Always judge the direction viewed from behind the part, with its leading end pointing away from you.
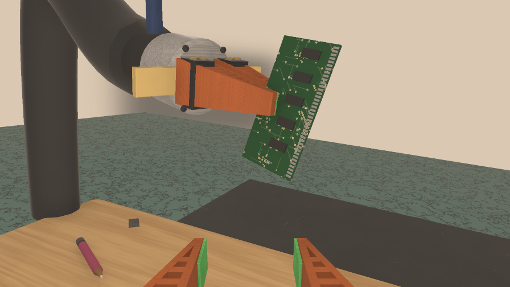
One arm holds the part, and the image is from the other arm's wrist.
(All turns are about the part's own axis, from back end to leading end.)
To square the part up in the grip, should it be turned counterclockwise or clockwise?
Clockwise

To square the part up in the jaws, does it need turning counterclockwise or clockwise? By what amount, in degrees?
Clockwise, 17.7 degrees
